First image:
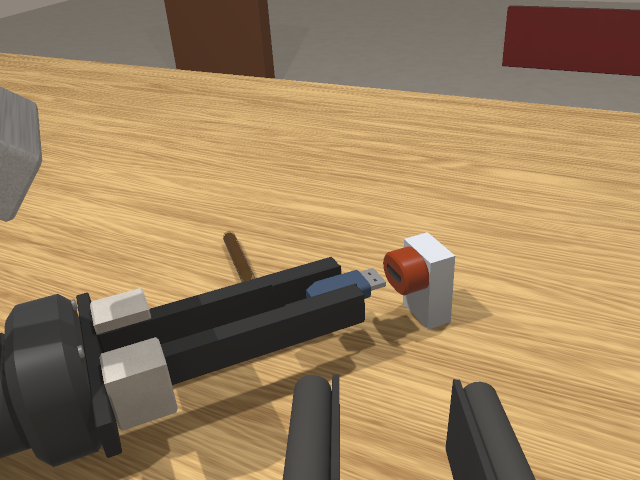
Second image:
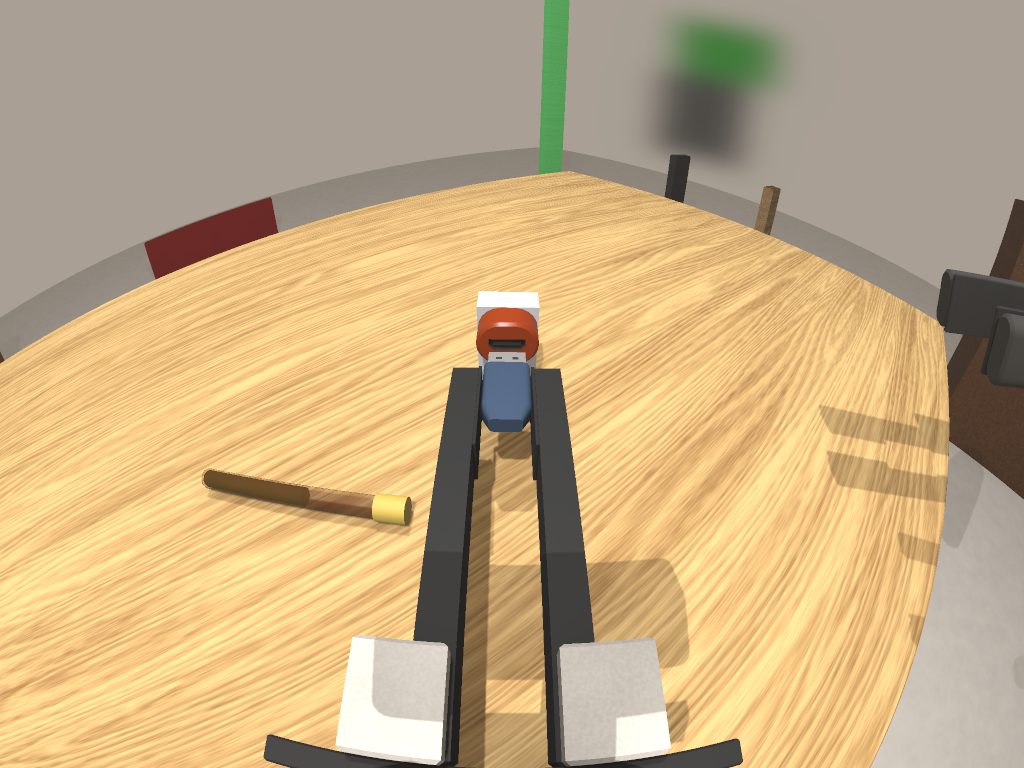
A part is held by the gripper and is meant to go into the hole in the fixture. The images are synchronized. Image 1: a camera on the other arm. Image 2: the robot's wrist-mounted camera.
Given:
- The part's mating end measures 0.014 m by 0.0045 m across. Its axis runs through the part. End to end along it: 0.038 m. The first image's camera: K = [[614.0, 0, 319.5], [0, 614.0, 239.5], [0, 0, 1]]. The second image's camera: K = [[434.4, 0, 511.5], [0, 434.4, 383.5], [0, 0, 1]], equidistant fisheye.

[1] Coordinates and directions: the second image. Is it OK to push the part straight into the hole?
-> Yes. It's lined up and straight, so slide it straight in.
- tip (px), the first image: [379, 278]
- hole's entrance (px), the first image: [393, 273]
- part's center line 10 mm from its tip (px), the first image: [362, 283]
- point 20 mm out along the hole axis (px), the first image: [358, 284]
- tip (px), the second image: [507, 356]
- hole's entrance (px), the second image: [506, 344]
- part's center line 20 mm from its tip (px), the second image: [506, 389]
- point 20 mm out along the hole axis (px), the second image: [506, 375]
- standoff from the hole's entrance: 8.1 mm
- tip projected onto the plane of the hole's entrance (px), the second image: [507, 344]
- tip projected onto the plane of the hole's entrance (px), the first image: [393, 273]
